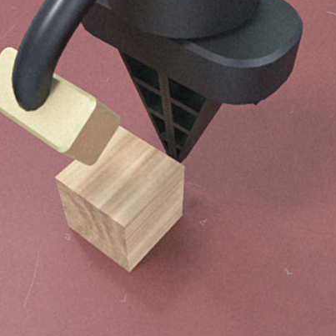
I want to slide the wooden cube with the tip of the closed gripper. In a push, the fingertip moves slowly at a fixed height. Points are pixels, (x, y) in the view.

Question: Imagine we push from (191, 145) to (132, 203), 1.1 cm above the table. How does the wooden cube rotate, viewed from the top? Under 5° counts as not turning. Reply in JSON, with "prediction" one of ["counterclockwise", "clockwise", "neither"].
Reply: {"prediction": "neither"}
